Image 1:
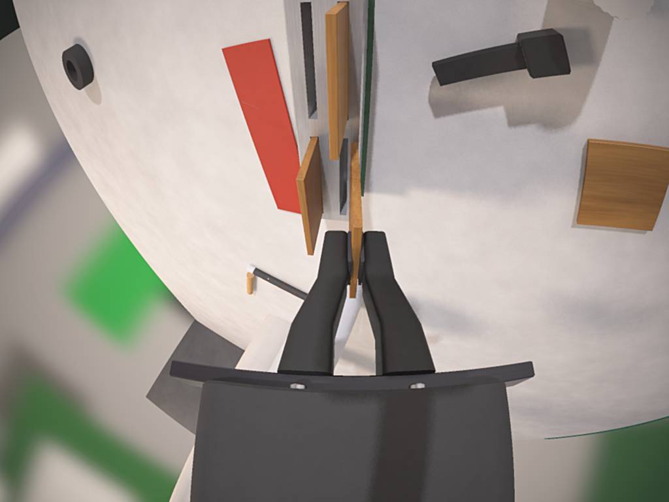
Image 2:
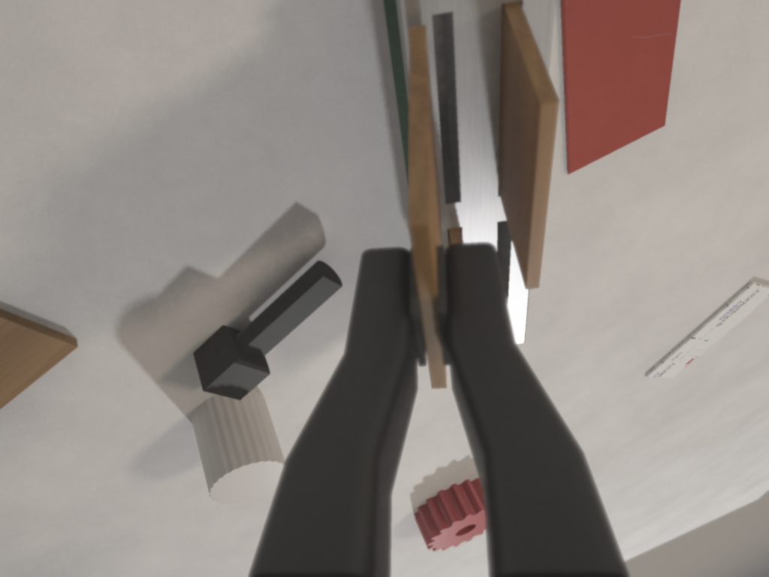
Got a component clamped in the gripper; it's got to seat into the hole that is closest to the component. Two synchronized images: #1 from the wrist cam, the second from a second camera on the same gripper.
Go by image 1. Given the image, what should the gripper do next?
Swing the component's back end 6° left, pivoting on its leading end. Move the component 5 mm left. Then push it straight in.
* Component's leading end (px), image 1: (352, 184)
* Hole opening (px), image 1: (343, 180)
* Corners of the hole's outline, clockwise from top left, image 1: (339, 137), (348, 138), (346, 215), (339, 214)
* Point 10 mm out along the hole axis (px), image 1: (341, 193)
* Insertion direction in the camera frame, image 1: [0.13, -0.81, 0.58]
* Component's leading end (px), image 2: (427, 130)
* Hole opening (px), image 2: (448, 121)
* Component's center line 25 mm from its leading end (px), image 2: (428, 212)
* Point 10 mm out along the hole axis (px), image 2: (455, 151)
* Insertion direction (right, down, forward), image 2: [-0.08, -0.79, 0.60]
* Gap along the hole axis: 2 mm
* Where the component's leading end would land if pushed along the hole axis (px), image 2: (426, 124)
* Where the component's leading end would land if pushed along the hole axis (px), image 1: (353, 181)
